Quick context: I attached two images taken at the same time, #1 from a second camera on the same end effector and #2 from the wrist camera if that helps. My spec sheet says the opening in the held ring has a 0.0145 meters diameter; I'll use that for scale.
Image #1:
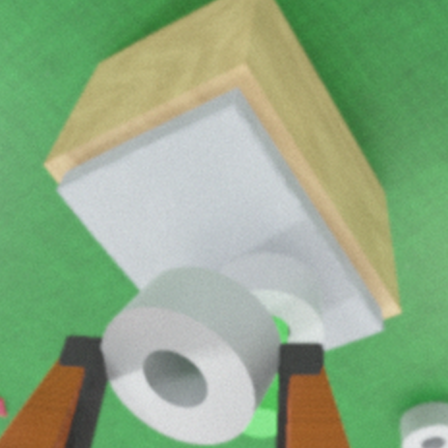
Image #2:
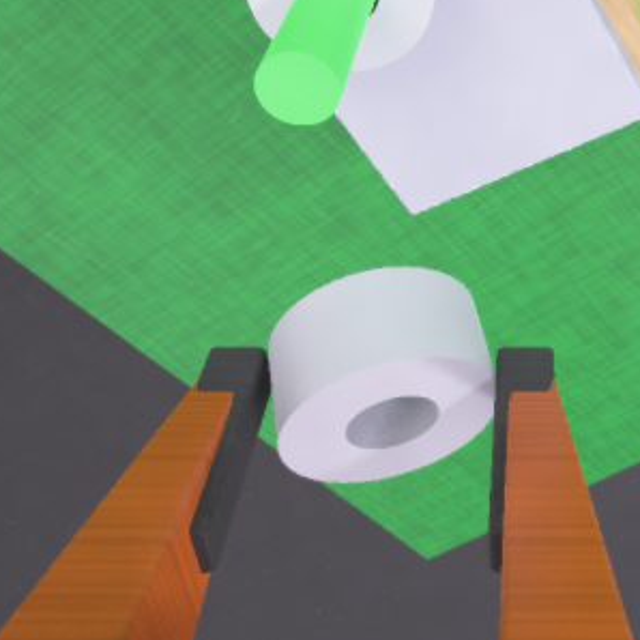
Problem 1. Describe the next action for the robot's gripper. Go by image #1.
Tilt the held ring's back end 19° to the right and 9° away from the viewer, pivoting on its leading end. Move the held ring 14.1 mm to the right and 41.0 mm away from the viewer. Then slide it straight on.
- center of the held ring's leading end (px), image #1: (208, 334)
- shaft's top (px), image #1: (260, 423)
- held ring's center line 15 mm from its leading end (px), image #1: (178, 375)
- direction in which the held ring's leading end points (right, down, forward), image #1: [0.30, -0.32, 0.90]
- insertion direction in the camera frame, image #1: [0.00, -0.51, 0.86]
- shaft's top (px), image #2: (297, 89)
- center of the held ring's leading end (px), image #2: (374, 332)
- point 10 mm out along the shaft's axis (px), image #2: (281, 127)
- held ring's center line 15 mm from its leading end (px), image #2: (391, 414)
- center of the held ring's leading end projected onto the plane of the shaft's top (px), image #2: (381, 298)
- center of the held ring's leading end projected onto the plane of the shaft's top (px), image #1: (212, 309)
